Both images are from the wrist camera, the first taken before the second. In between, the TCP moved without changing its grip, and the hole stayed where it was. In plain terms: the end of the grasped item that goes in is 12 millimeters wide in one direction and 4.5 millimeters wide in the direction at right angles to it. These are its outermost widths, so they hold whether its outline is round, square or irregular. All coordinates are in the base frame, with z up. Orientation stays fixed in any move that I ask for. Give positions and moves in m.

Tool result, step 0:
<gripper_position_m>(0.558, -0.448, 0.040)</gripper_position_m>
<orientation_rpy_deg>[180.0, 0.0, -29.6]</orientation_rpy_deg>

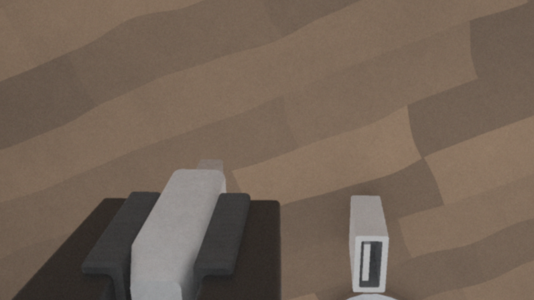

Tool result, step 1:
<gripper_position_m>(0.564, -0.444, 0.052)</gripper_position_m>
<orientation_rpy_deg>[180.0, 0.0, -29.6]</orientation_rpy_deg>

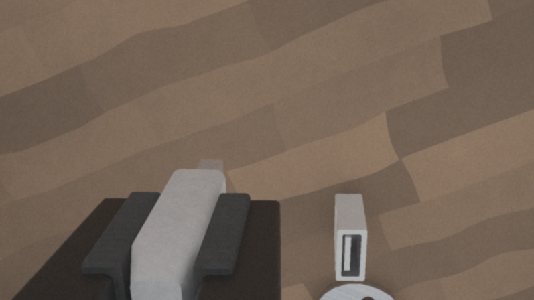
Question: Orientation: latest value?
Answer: [180.0, 0.0, -29.6]

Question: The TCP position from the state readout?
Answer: (0.564, -0.444, 0.052)

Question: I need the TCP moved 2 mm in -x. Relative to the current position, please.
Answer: (-0.002, 0.000, 0.000)

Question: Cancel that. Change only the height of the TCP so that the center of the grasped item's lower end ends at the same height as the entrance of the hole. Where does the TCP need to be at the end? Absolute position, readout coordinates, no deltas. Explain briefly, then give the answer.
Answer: Now at (0.564, -0.444, 0.052)
Move by (0.000, 0.000, -0.014)
x: 0.564 + 0.000 = 0.564
y: -0.444 + 0.000 = -0.444
z: 0.052 - 0.014 = 0.038
So: (0.564, -0.444, 0.038)
